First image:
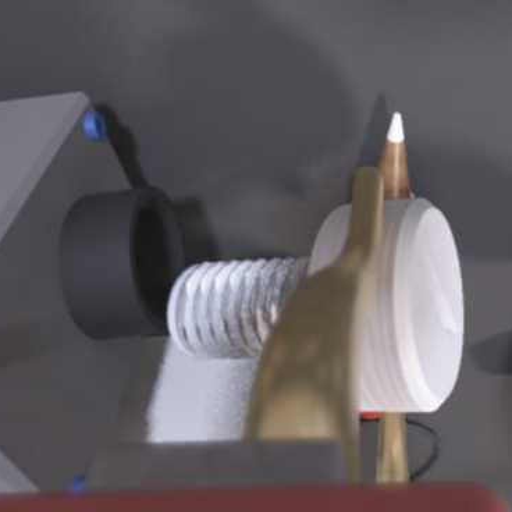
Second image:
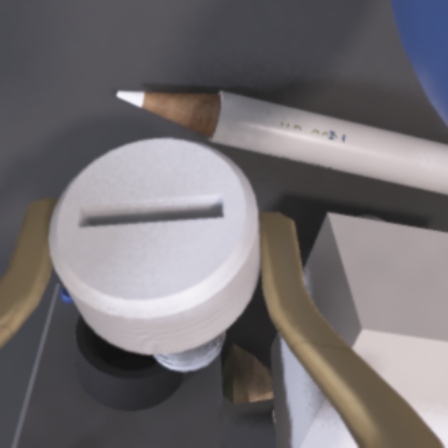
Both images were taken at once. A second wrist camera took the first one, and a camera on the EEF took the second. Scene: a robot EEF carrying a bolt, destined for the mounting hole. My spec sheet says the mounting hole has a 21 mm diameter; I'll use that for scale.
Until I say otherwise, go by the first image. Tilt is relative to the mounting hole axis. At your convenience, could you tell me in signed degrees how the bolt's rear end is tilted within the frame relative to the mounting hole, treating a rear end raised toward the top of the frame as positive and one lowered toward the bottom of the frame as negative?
-4°
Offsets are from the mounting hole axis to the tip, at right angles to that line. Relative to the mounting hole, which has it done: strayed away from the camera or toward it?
away
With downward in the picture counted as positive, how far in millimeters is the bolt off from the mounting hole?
+11.7 mm
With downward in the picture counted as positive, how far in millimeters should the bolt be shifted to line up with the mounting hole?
-11.7 mm
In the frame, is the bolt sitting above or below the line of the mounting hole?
Below
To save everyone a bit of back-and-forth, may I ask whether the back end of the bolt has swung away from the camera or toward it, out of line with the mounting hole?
Toward
